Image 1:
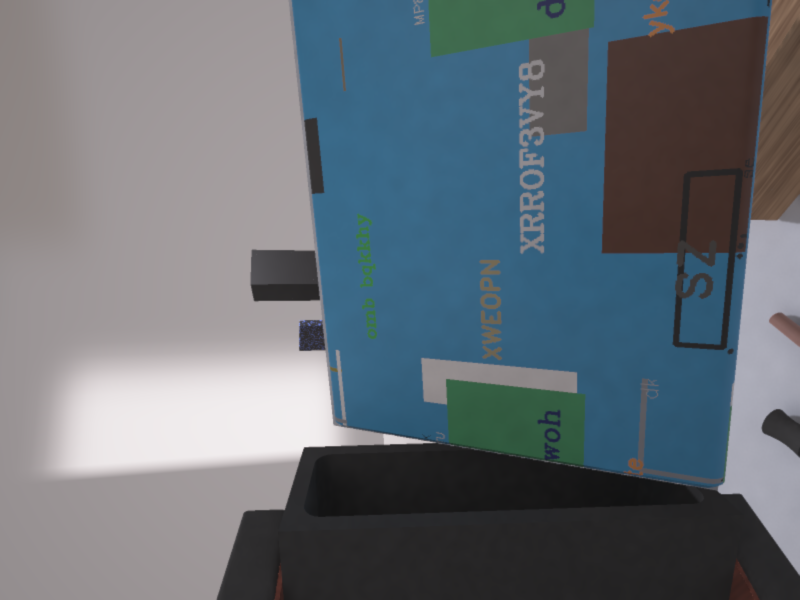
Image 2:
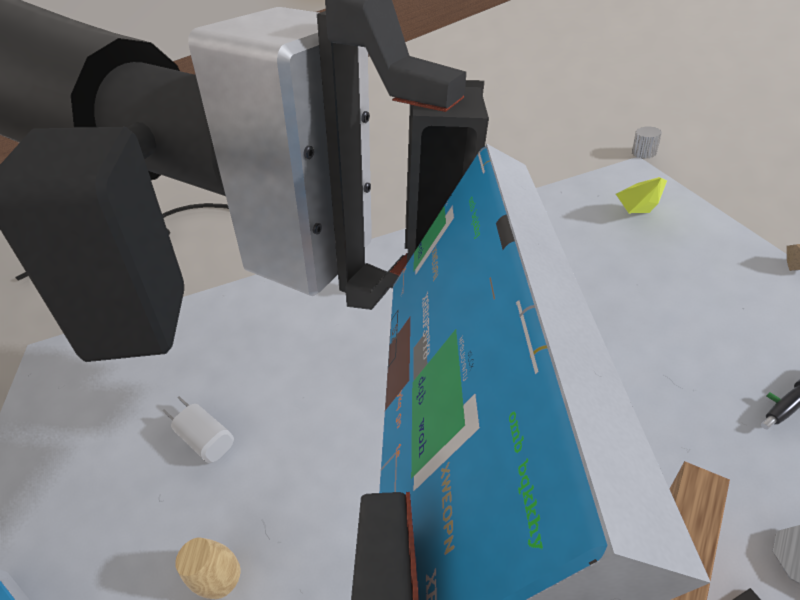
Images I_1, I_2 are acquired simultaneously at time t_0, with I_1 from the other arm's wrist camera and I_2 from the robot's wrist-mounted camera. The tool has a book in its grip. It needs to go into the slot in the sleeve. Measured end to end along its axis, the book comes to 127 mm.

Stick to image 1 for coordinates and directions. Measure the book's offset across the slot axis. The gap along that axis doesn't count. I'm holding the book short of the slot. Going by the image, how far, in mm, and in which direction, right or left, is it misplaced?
1 mm, right

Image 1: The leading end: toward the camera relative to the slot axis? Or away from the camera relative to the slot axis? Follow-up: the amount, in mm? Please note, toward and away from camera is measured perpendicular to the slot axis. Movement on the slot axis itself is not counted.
Away, 5 mm

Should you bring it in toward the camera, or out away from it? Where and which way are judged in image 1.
In toward the camera

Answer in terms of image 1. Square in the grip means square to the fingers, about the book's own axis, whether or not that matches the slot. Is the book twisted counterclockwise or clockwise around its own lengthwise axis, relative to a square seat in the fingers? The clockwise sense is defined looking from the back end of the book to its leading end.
Clockwise

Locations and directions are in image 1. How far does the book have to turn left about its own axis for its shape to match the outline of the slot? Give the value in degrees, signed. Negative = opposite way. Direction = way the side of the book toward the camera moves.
-26

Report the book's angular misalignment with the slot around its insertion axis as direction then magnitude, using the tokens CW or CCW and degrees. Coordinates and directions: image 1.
CW 26
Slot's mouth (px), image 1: (496, 476)
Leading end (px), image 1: (506, 431)
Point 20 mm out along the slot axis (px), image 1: (500, 375)
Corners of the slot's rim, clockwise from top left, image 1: (316, 454), (651, 444), (712, 503), (301, 517)
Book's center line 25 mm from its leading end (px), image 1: (504, 304)
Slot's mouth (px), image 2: (441, 216)
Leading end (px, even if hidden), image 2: (452, 232)
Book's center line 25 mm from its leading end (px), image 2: (457, 271)
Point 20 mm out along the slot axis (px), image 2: (443, 247)
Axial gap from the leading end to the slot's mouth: 7 mm
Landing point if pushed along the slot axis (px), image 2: (452, 222)
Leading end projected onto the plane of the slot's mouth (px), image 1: (505, 463)

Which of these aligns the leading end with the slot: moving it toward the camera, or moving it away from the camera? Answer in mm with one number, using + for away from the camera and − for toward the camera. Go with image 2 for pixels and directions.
-3

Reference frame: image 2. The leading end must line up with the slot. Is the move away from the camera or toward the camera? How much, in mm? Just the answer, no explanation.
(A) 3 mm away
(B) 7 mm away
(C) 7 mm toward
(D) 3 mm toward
D
